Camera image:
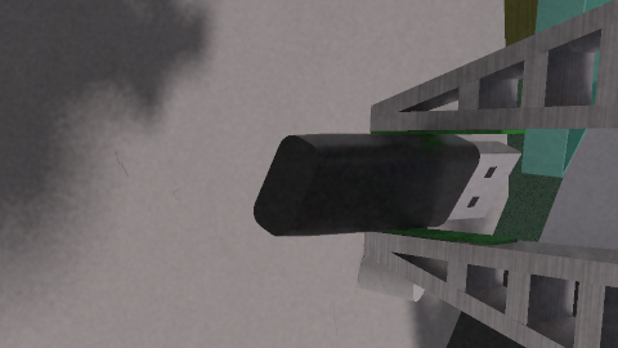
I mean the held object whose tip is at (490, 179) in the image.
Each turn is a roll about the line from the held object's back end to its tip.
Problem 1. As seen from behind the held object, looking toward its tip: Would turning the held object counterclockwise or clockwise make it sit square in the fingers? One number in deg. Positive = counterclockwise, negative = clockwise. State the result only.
24.9

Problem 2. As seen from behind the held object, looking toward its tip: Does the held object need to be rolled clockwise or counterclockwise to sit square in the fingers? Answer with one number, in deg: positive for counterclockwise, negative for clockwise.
24.9

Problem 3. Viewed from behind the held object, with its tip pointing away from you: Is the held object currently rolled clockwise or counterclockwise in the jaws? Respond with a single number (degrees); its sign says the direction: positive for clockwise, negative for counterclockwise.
24.9

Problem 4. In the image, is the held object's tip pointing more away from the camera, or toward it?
Away

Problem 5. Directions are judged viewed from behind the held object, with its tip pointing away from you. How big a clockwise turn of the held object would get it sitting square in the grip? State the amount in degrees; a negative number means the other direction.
-24.9
